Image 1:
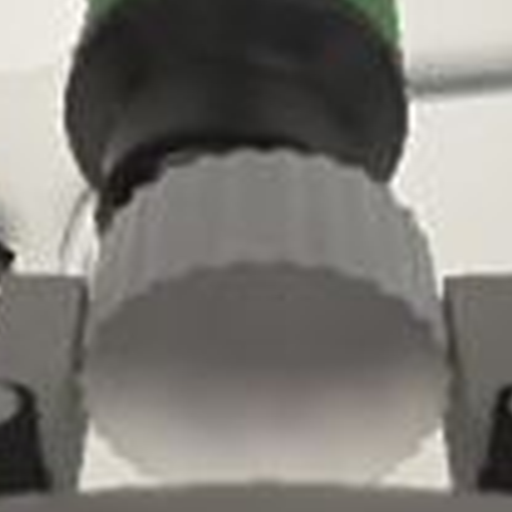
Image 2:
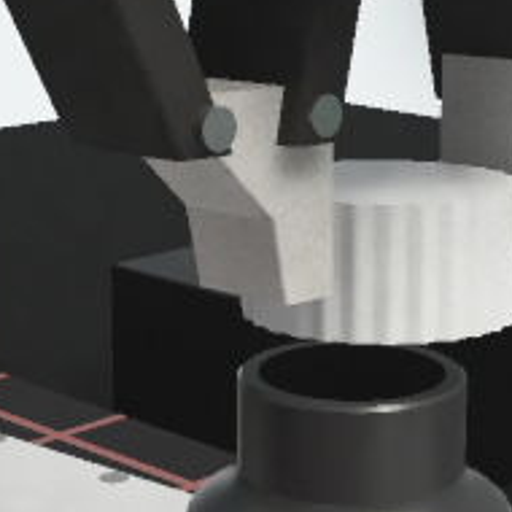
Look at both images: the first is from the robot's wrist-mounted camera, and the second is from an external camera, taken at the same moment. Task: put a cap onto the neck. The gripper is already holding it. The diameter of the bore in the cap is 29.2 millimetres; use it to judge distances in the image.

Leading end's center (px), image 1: [264, 282]
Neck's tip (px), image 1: [226, 231]
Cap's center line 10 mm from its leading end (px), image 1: [264, 352]
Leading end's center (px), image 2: [381, 310]
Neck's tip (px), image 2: [352, 370]
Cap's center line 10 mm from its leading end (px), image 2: [382, 227]
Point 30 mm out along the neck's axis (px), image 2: [356, 121]
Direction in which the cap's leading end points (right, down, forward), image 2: [-0.01, 0.98, 0.19]
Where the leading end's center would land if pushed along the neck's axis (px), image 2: [380, 364]
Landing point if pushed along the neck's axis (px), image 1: [266, 237]

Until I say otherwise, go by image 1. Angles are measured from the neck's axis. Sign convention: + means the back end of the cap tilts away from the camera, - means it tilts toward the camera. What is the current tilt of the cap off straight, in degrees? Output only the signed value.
-2

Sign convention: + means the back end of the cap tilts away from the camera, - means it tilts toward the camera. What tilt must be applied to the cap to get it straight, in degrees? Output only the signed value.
+2

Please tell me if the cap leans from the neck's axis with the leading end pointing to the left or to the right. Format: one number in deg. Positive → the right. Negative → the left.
-1
